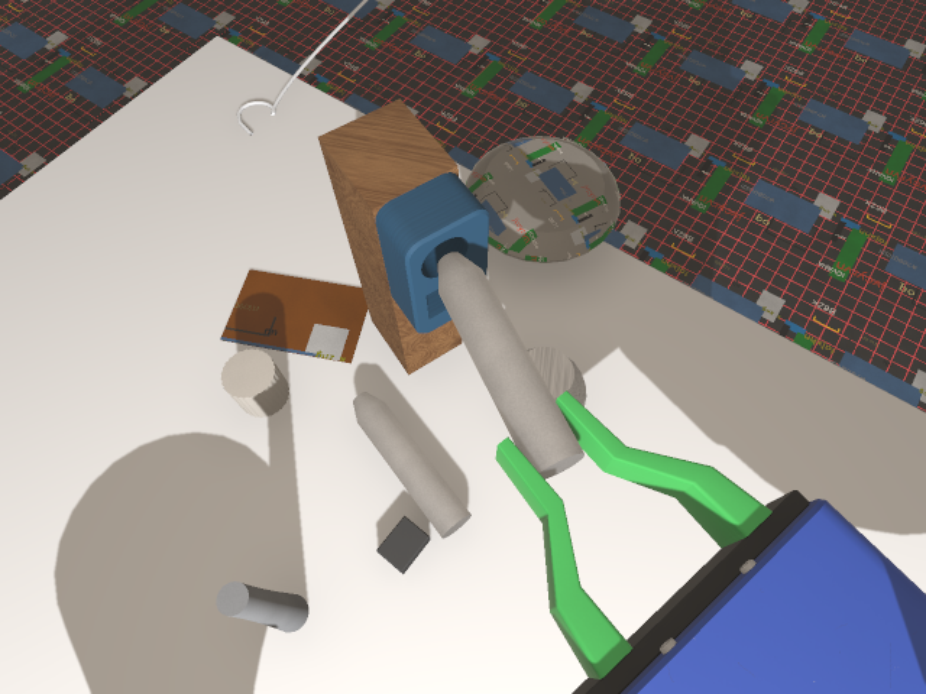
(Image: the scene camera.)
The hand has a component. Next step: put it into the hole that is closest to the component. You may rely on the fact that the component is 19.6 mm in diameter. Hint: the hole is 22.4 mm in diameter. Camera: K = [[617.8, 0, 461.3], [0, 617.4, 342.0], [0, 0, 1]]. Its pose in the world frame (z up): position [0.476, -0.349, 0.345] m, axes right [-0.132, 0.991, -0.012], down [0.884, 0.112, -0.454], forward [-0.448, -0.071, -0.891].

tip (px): [449, 260]
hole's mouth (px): [445, 258]
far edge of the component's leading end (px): [453, 265]
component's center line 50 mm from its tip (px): [503, 363]
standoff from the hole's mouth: 1.9 mm
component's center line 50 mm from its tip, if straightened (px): [522, 353]
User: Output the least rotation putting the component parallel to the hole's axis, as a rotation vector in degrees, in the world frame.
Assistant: [0, 0, 9]
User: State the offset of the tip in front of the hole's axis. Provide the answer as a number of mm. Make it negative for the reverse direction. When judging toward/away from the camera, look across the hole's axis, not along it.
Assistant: -0.4
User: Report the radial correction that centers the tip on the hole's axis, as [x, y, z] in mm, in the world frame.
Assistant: [0.6, -0.6, 0.1]
